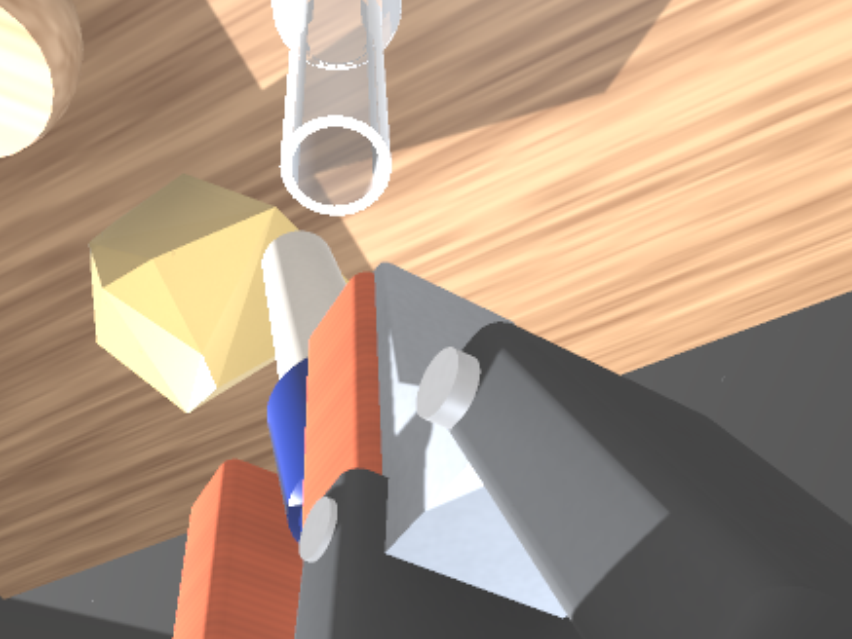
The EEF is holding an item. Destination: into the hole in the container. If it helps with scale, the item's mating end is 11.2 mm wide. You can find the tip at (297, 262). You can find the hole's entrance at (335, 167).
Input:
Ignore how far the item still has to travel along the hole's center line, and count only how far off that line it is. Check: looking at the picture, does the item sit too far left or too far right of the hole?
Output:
Too far left

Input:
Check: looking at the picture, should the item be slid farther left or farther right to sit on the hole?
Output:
Farther right

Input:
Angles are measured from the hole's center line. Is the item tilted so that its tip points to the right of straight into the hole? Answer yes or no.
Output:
no

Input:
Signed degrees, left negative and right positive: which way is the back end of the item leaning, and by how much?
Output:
+10°

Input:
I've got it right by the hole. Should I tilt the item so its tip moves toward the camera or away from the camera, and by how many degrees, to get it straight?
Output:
Tip toward the camera, 5°

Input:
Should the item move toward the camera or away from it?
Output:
toward

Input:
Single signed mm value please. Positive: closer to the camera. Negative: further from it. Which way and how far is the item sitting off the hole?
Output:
-8.0
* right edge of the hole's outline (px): (379, 169)
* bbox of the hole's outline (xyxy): [291, 126, 379, 205]
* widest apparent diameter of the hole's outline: 89 px
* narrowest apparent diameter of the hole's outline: 79 px
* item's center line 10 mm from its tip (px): (309, 303)
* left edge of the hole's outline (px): (291, 165)
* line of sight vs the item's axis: 31 degrees
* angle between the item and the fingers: 11 degrees
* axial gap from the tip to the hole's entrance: 10.2 mm
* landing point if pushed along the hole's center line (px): (299, 219)
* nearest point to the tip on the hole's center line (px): (335, 209)
